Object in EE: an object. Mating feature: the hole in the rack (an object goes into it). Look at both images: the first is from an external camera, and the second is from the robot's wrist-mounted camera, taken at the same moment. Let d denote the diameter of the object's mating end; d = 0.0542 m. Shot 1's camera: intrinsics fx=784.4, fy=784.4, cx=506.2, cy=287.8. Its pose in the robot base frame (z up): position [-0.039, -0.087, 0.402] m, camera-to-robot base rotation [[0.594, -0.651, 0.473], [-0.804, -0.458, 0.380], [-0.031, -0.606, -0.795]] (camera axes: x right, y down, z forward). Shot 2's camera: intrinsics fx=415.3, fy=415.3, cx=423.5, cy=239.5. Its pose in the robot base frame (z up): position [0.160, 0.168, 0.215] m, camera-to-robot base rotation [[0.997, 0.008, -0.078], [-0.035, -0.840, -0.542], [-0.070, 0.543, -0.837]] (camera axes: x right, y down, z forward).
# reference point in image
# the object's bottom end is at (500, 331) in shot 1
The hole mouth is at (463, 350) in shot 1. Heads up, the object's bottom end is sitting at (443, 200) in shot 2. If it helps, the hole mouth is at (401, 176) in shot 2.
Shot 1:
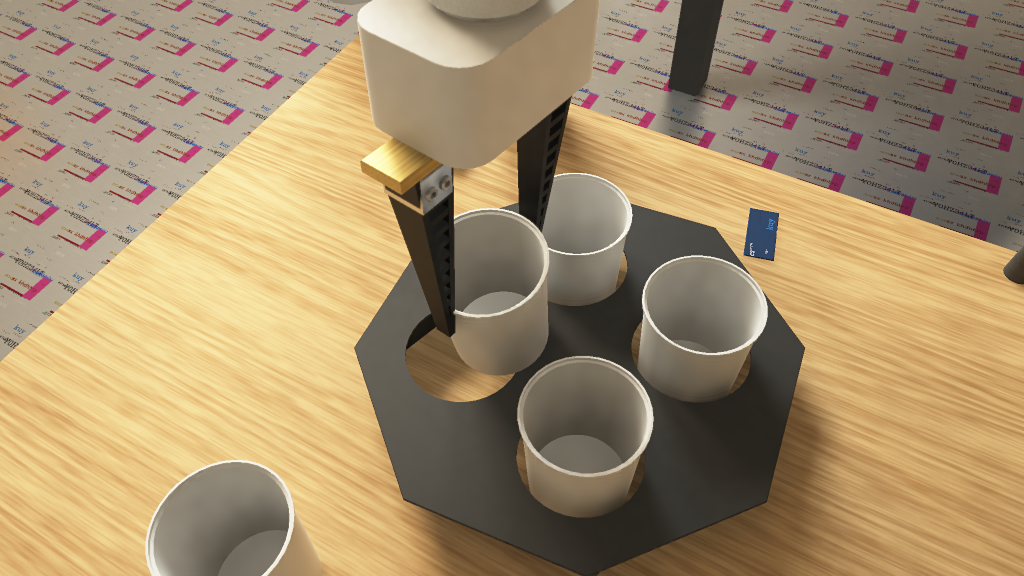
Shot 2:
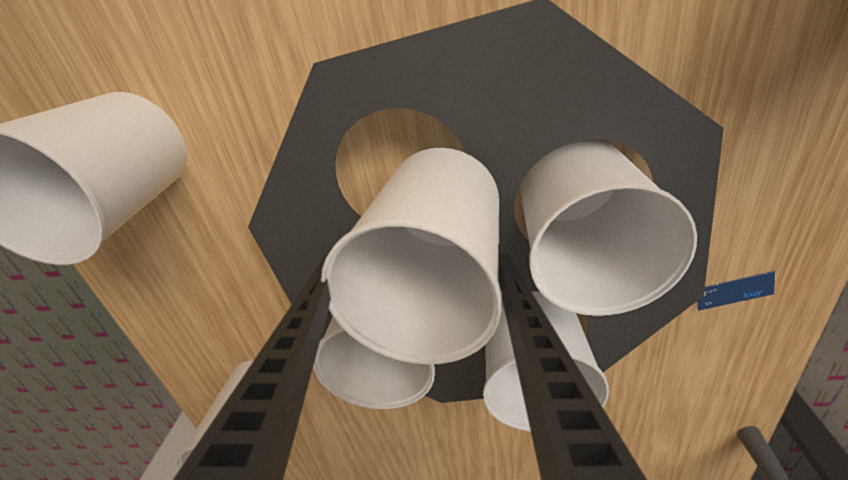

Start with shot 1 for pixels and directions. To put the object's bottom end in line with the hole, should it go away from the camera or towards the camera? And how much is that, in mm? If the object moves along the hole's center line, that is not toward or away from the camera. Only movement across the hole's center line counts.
7 mm towards
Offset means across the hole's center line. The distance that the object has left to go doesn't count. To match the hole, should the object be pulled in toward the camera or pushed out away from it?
Pulled in
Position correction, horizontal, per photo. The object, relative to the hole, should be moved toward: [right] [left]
Left
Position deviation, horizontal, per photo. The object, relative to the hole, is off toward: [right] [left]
Right
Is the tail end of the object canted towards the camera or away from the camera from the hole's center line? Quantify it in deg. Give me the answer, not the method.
6° towards
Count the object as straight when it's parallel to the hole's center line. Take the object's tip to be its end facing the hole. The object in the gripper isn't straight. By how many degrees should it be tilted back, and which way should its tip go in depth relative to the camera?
6°, tip toward the camera
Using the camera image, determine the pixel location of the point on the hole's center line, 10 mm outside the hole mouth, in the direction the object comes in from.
(462, 340)
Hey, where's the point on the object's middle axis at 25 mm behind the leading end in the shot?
(495, 310)
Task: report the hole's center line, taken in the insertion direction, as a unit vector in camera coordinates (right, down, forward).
[0.03, 0.61, 0.80]
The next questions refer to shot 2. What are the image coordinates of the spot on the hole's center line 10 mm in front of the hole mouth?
(399, 185)
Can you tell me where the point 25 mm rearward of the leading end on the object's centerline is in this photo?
(434, 227)
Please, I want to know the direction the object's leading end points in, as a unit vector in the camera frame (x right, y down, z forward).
[0.20, -0.54, 0.82]
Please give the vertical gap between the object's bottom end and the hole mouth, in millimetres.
4
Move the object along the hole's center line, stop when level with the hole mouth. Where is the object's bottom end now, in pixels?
(443, 197)
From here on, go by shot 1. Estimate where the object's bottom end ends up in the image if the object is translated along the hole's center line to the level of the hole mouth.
(501, 335)
